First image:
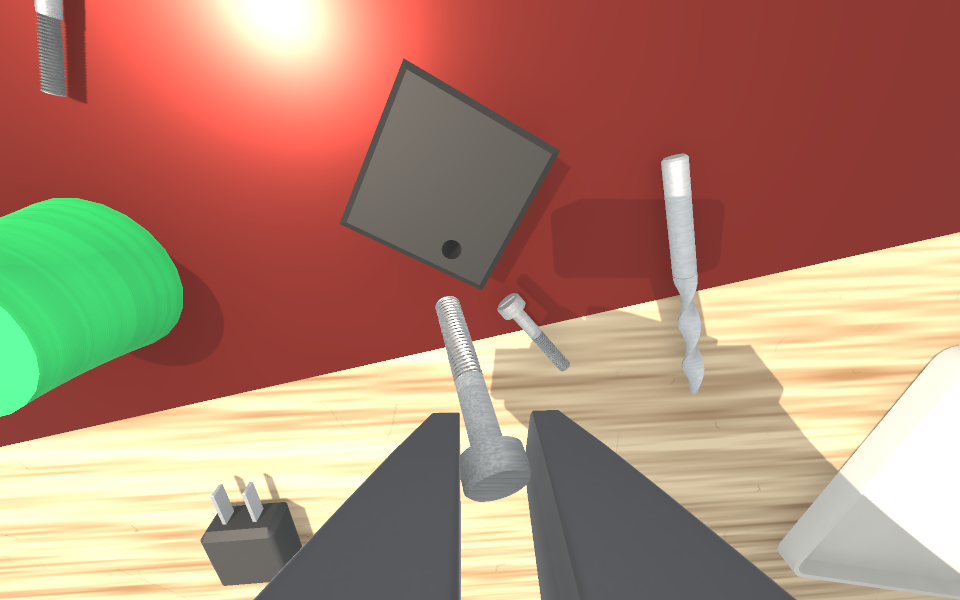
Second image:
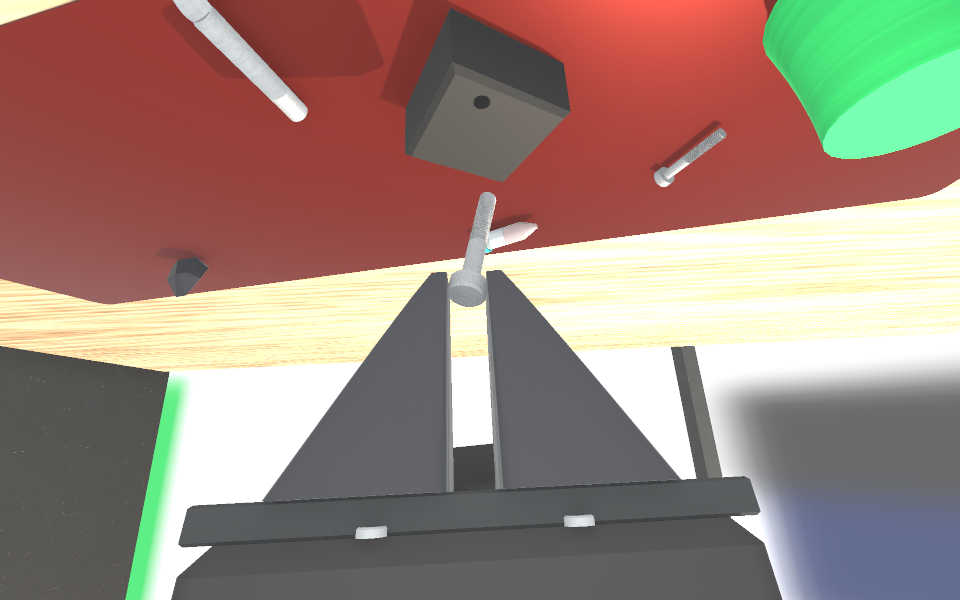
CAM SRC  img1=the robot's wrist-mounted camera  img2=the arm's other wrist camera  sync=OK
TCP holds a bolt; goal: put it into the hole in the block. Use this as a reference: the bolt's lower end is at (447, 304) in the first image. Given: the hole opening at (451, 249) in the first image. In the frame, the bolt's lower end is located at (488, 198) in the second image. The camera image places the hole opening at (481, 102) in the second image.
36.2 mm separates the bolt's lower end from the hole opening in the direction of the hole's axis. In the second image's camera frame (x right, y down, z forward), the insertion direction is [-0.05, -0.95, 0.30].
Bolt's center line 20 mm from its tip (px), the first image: (470, 386)
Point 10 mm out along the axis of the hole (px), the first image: (450, 260)
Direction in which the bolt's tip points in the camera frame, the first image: [-0.25, -0.65, 0.72]
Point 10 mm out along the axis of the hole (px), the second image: (483, 127)
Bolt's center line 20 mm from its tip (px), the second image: (476, 247)
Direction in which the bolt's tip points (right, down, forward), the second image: [0.16, -0.80, 0.58]
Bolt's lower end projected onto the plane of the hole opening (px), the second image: (482, 100)
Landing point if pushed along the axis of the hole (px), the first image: (451, 253)
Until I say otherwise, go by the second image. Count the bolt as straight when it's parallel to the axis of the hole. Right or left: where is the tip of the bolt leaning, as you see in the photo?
right
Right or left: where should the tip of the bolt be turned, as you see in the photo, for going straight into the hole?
left
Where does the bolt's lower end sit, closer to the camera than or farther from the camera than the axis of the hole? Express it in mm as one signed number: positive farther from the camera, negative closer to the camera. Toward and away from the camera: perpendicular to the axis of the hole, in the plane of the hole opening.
-1.0
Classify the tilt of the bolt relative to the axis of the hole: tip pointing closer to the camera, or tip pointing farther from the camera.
Farther
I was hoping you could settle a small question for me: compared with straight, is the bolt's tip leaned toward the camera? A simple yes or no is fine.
No
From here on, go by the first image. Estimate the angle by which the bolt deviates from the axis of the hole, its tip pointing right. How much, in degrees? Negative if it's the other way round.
-13
